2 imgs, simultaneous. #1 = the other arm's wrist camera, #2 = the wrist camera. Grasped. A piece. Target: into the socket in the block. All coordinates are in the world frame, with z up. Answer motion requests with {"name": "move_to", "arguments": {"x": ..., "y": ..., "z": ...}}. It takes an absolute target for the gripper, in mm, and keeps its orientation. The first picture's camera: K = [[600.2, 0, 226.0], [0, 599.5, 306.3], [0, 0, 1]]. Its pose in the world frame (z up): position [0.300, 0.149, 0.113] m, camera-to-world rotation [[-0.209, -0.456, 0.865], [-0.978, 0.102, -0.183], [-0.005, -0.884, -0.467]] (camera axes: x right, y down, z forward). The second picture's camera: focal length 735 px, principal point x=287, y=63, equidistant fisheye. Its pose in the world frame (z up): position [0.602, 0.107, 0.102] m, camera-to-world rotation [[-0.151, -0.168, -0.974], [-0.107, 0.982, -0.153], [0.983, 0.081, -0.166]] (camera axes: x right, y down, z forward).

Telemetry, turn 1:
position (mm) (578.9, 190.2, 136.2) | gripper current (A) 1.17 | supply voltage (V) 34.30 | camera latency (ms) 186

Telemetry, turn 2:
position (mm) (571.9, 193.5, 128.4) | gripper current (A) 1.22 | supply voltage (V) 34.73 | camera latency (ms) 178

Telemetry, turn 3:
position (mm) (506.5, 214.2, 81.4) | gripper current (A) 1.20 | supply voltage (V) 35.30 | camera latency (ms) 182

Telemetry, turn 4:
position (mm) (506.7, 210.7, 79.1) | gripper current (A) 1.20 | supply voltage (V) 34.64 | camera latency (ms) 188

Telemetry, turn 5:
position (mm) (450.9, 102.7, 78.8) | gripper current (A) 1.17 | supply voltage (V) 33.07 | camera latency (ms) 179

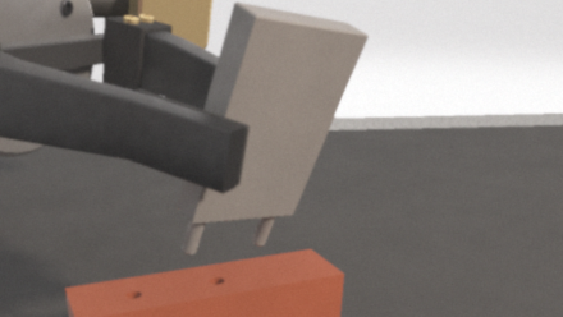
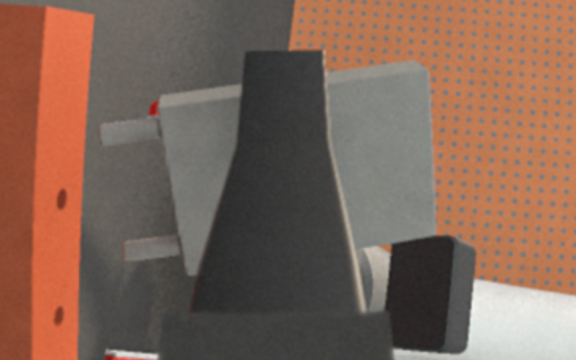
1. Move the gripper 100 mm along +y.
{"name": "move_to", "arguments": {"x": 450.9, "y": 202.7, "z": 78.8}}
